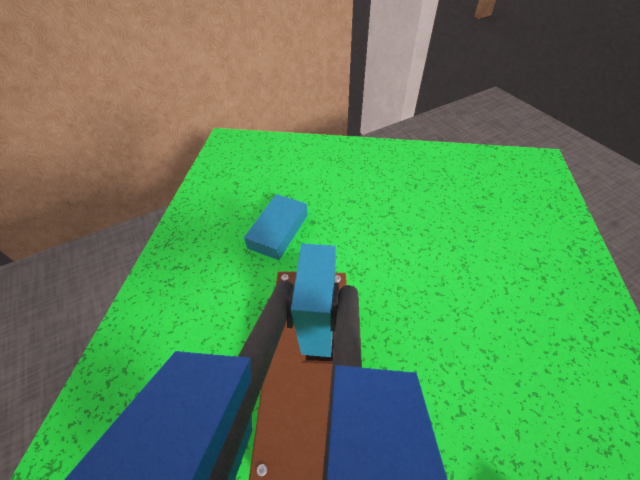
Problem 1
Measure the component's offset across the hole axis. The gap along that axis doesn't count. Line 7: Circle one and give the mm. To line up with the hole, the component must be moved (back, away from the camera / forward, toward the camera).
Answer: Back, away from the camera, 6 mm
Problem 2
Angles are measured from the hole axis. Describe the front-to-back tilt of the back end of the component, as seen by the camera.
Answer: Leaning toward the camera
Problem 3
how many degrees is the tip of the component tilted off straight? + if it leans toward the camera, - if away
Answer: -2°
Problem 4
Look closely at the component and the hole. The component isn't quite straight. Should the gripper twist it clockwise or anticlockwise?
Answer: anticlockwise
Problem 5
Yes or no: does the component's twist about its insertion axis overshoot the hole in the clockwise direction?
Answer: Yes
